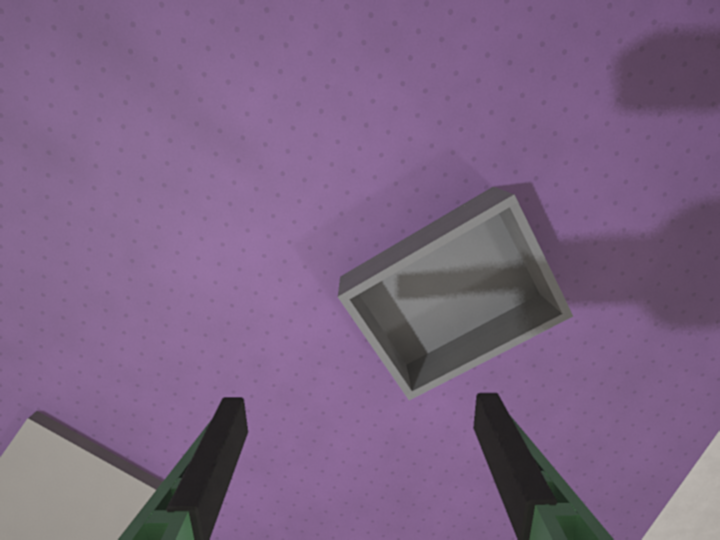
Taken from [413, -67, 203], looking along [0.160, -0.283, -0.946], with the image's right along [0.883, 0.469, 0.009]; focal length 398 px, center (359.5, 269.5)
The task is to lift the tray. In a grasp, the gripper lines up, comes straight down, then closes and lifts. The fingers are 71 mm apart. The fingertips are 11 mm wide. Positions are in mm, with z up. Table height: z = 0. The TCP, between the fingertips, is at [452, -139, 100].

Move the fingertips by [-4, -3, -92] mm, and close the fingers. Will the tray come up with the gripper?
Yes.
